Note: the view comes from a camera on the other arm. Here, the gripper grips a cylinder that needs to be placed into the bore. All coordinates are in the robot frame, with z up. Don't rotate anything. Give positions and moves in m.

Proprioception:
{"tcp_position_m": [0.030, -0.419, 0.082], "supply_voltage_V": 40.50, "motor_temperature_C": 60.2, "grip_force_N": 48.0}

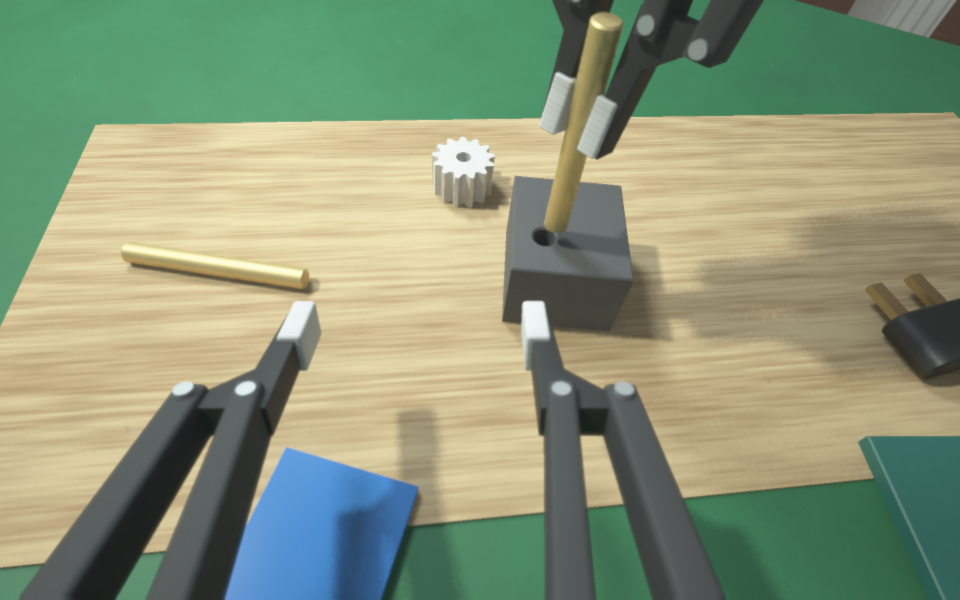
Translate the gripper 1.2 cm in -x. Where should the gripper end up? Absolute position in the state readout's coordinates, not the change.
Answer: [0.018, -0.419, 0.082]
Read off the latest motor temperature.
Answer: 60.2 C
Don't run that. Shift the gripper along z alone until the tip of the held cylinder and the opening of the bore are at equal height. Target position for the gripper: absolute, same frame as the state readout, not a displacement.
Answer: [0.030, -0.419, 0.075]
